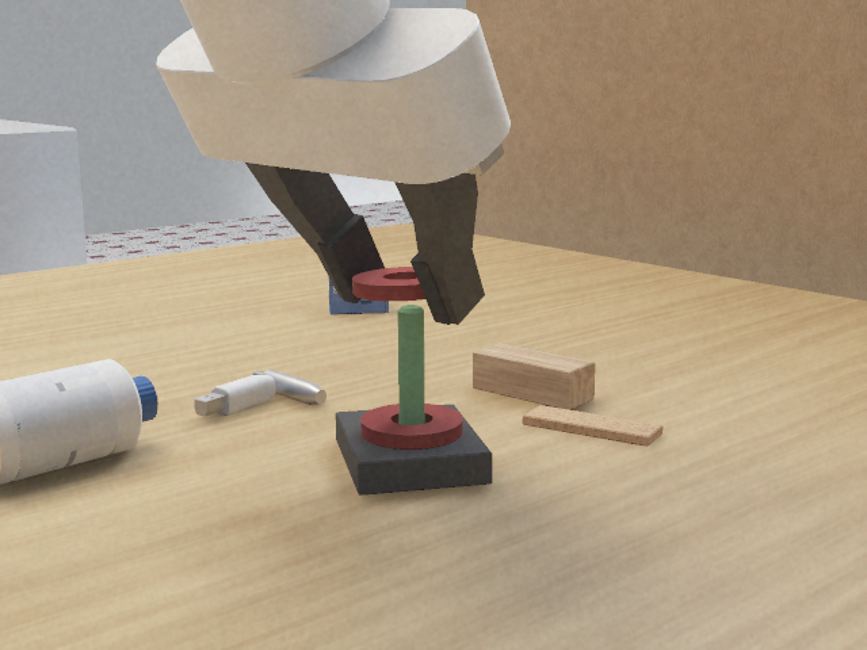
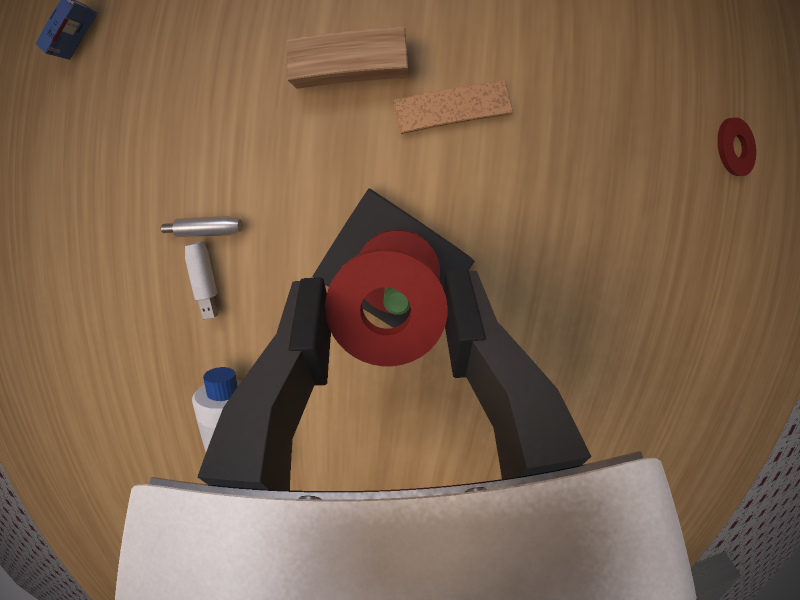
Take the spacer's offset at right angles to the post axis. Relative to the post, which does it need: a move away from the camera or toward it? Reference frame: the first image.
toward
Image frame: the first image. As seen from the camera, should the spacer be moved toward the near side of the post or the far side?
near
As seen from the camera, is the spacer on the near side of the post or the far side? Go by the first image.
far
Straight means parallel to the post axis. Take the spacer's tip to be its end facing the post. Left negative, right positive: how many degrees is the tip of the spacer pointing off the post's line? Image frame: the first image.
2°
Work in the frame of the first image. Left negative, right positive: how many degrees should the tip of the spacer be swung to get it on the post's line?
-2°
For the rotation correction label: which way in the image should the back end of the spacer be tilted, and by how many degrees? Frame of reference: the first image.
Right, 2°
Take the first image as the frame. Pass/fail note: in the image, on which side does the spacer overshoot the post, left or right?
Left
